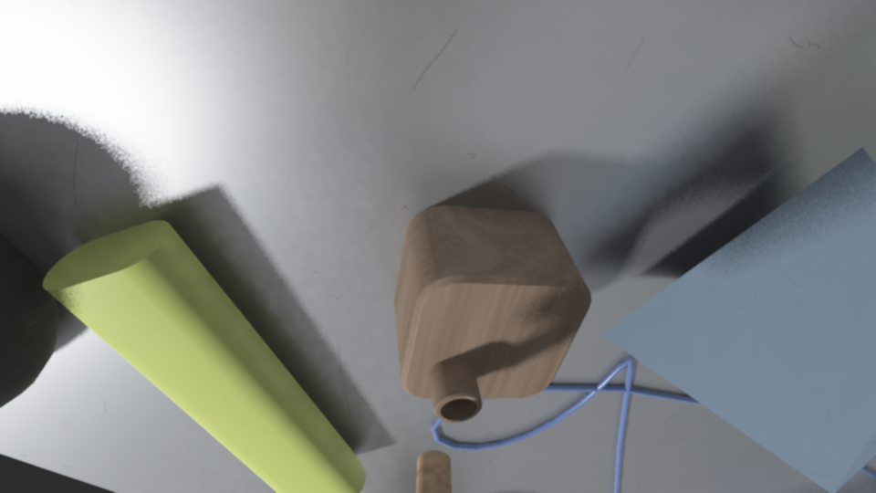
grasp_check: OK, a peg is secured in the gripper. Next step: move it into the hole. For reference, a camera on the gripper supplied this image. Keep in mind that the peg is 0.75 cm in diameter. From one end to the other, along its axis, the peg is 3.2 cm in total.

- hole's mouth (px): (458, 409)
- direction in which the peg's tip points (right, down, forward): [0.00, -0.48, 0.88]

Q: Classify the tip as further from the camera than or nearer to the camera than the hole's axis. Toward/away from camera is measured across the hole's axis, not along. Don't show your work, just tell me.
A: further
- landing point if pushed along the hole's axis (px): (429, 427)
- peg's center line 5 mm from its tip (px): (434, 481)
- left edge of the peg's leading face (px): (417, 462)

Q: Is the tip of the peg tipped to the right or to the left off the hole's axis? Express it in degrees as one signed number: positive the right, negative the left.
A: 6.2

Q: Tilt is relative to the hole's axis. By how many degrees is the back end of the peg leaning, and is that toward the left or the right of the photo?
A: 6.2°, toward the left.
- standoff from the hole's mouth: 8.4 mm
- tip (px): (434, 461)

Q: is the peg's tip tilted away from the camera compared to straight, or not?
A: yes

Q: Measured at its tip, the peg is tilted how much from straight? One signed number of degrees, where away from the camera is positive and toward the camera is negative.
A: +10.6°
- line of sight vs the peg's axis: 52.5°
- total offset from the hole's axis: 9.2 mm
